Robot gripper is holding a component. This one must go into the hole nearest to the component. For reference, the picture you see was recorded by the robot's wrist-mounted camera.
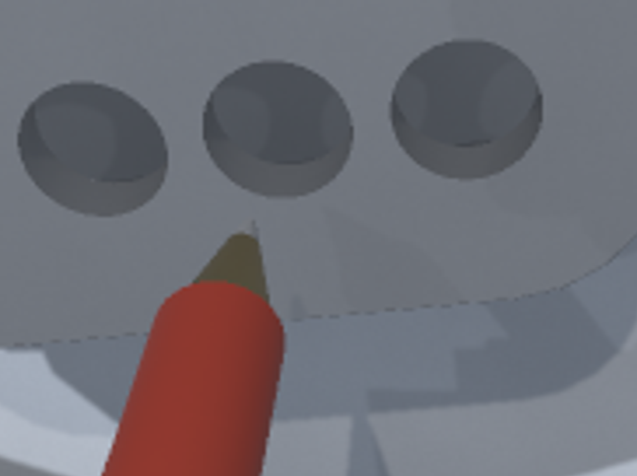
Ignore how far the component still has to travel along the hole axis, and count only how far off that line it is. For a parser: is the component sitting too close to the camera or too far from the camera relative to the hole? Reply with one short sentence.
It is too far from the camera.
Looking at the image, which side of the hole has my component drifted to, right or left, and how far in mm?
Left, 1 mm
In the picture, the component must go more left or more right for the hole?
More right
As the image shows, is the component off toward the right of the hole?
No
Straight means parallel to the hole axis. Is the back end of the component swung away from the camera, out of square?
No
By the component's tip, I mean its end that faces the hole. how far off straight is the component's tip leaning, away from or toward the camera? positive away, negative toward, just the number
+2°
